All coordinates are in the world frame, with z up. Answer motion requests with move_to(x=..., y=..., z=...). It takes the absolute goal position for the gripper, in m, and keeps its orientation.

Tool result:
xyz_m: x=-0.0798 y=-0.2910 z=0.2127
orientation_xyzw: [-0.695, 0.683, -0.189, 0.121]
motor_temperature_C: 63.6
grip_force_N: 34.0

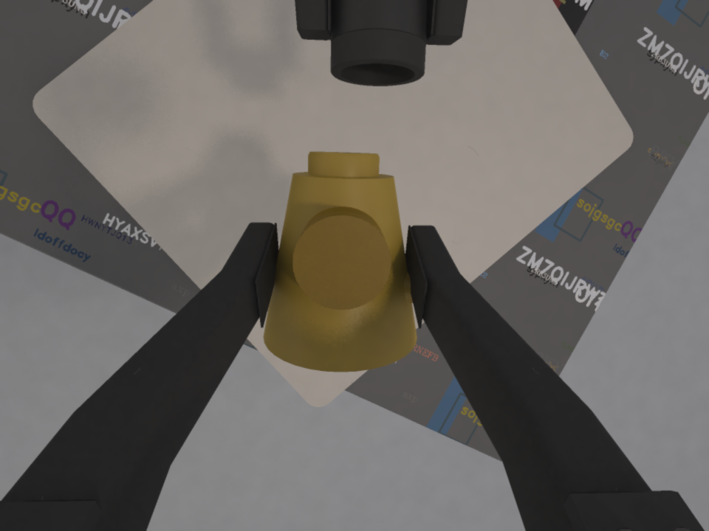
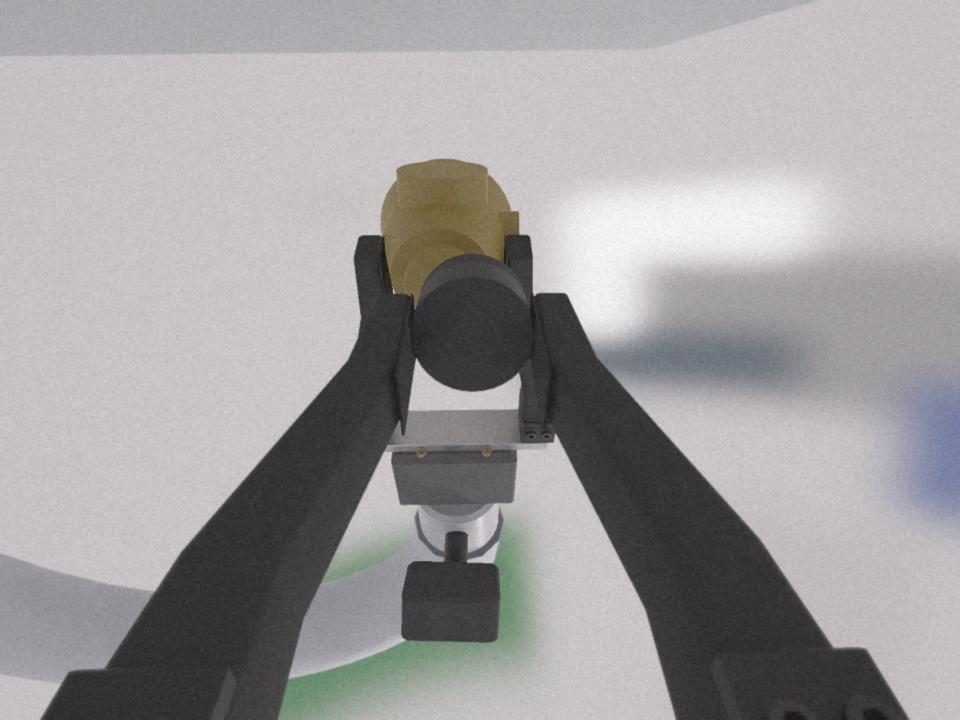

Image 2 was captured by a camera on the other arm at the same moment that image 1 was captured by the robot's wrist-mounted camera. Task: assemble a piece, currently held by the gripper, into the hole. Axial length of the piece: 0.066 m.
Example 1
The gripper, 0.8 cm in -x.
move_to(x=-0.0878, y=-0.2910, z=0.2127)
